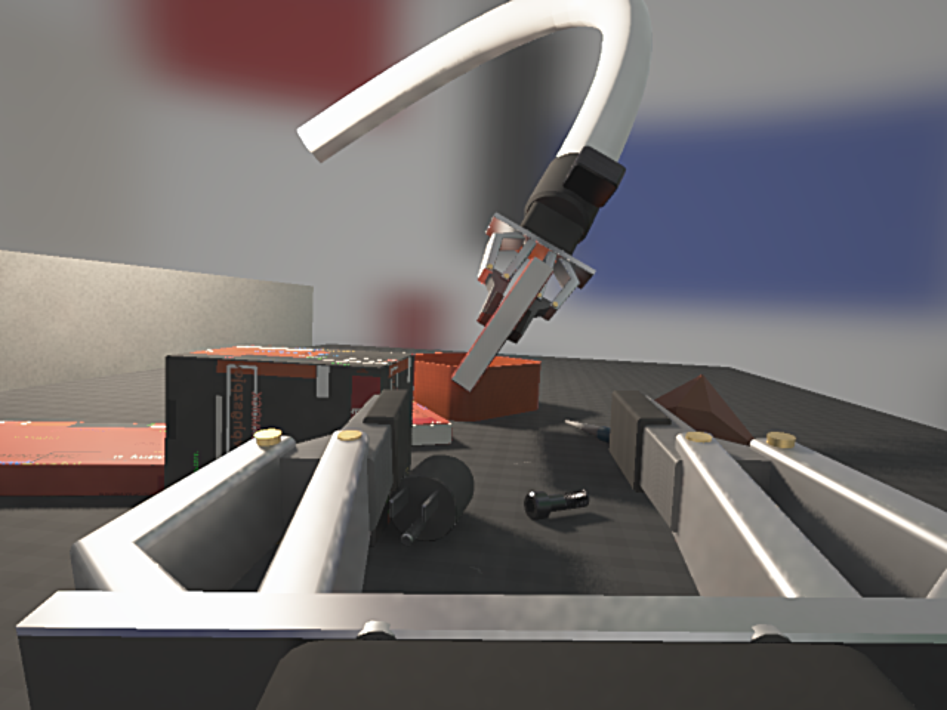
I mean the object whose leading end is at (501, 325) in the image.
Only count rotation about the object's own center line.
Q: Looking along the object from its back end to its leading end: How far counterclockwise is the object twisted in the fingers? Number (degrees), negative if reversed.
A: 4
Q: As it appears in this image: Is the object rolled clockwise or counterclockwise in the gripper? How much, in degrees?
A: Clockwise, 4°
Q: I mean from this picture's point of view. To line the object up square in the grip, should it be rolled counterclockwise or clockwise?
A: Counterclockwise
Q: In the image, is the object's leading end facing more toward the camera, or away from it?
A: Toward
